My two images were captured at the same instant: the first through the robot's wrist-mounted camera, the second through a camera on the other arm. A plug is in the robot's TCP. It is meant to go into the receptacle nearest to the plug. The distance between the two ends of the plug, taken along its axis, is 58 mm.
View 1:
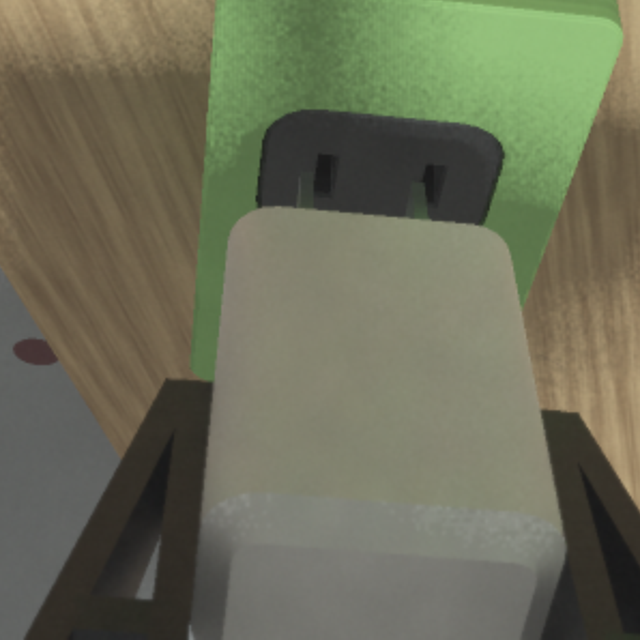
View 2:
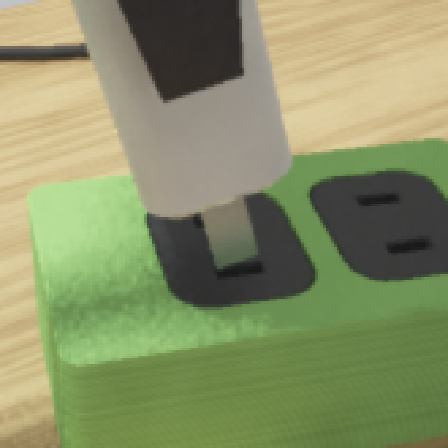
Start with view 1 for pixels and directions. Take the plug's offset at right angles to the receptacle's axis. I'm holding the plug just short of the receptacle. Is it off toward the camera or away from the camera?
It's off toward the camera.
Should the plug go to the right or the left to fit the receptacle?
It should go to the right.
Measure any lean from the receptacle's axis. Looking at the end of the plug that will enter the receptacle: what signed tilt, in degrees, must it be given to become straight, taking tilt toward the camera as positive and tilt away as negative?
15°
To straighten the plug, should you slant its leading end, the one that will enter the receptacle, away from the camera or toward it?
toward
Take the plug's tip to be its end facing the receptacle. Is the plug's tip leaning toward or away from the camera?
It's leaning away from the camera.
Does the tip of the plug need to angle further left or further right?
Further right
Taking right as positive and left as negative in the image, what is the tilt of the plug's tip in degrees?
-2°
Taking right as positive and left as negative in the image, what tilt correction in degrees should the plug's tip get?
2°
